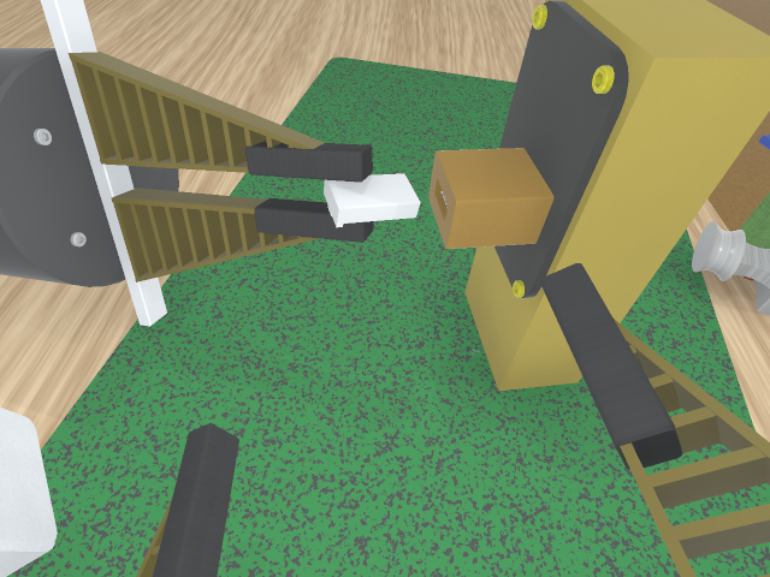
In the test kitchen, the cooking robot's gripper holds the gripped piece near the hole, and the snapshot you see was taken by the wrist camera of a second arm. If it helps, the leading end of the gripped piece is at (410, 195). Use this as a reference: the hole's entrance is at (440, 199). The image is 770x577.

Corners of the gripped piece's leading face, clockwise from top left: (404, 172), (421, 202), (416, 218), (400, 188)
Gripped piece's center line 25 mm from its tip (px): (335, 200)
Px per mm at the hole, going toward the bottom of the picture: 3.1
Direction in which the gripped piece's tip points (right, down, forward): [0.93, -0.13, 0.33]
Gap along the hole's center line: 10.2 mm
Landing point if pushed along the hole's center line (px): (441, 193)
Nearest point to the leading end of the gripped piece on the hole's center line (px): (410, 200)
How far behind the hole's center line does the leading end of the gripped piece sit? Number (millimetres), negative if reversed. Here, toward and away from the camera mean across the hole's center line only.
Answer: -0.7
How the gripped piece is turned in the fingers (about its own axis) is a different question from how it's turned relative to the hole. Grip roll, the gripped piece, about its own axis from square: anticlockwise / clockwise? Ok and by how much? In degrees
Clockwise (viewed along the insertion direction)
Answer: Clockwise, 23°
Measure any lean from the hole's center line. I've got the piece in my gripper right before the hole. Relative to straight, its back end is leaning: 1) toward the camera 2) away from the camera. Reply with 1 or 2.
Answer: 1
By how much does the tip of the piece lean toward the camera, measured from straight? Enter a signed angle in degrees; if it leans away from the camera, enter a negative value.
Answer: -12°
